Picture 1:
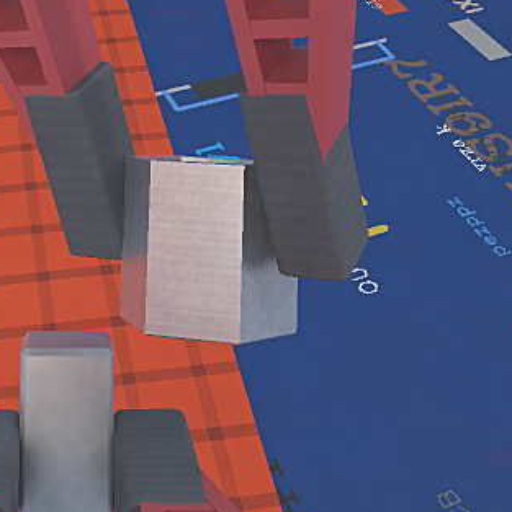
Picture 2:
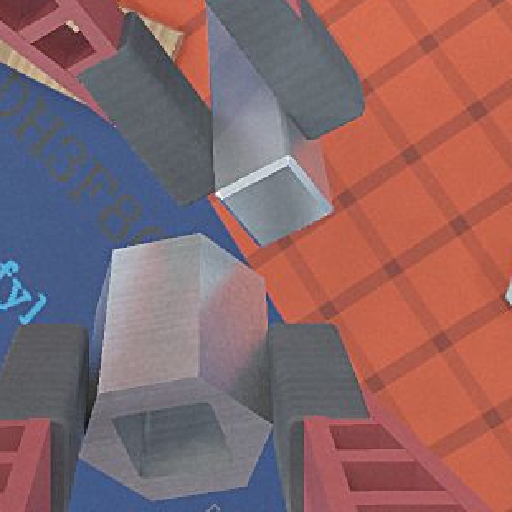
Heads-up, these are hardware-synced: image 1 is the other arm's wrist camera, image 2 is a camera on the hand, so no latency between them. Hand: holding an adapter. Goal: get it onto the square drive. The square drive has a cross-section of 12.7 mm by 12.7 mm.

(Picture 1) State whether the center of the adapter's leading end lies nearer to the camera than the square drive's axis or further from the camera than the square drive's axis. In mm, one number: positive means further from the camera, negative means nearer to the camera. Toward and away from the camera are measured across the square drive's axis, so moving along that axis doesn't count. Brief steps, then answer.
Picture 1: leading end at [205, 325], square drive at [67, 338]
Picture 2: leading end at [179, 293], square drive at [275, 207]
Let g be the gap along the axis, d the offset away from picture 1's camera, and s the offset to the right in picture 1
s ≈ 19.9 mm
In picture 1 it looks 1.8 mm out along the axis: 0.98 g + 0.21 d - 0.01 s = 1.8
In picture 2 it looks 10.9 mm out along the axis: 0.68 g + 0.68 d + 0.28 s = 10.9
Solving: g = 0.5 mm, d = 7.4 mm
Answer: 7.4

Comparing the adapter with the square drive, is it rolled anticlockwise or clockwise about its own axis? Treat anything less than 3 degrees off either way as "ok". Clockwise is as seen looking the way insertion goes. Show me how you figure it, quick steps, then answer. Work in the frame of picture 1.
Across its leading end, its midline runs from [124, 317] to [290, 334]
Matched to the square drive, that would run from [122, 322] to [289, 328]
So it's rolled about 17° clockwise
Answer: Clockwise

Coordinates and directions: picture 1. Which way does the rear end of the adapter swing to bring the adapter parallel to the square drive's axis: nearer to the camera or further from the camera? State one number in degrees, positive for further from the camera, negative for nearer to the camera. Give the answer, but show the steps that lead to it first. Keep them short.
If it were straight, the adapter would be seen about 79° from end-on
It's seen about 79° from end-on
Its rear end leans 79 - 79 = 0°
Answer: 0
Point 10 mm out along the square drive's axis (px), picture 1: [67, 266]
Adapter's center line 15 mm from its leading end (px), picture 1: [208, 221]
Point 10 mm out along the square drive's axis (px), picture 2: [281, 259]
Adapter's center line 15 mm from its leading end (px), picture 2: [176, 380]
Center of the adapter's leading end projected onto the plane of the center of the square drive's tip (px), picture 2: [179, 290]
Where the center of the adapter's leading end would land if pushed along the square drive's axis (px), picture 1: [205, 329]

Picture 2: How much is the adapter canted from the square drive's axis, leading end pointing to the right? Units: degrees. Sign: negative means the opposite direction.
2

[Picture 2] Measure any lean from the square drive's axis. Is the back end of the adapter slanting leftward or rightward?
It slants leftward.
